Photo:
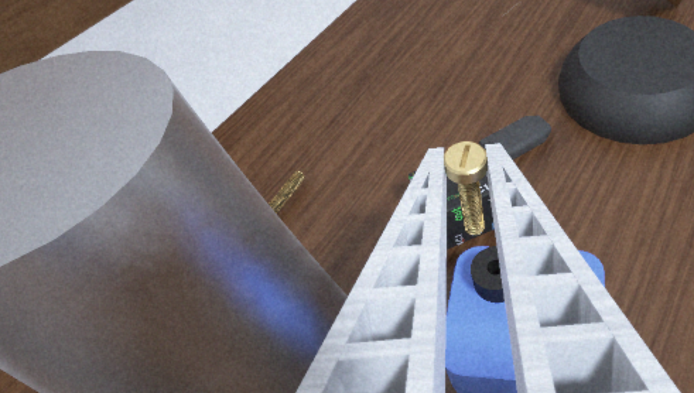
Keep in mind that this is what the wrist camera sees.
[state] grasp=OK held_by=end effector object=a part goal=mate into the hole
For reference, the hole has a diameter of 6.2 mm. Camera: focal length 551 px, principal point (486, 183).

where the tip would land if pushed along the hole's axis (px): (486, 281)
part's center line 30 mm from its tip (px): (465, 163)
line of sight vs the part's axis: 34°
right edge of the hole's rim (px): (504, 265)
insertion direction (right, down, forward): [0.11, 0.64, 0.76]
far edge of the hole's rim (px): (494, 259)
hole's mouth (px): (495, 267)
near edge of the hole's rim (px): (497, 274)
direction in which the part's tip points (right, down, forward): [0.06, 0.62, 0.78]

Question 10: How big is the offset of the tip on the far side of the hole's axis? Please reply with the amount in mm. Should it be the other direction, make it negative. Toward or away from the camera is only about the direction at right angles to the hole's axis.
-4.9

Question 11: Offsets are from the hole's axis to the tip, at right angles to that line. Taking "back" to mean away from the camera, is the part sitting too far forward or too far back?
too far forward
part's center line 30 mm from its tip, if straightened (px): (460, 161)
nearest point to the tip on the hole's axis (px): (485, 212)
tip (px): (474, 227)

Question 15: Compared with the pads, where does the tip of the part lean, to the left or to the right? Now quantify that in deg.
right, 2°
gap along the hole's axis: 32.5 mm

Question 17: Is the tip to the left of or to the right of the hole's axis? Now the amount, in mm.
left, 4.2 mm

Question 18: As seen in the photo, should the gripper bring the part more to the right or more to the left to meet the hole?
It should bring it more to the right.
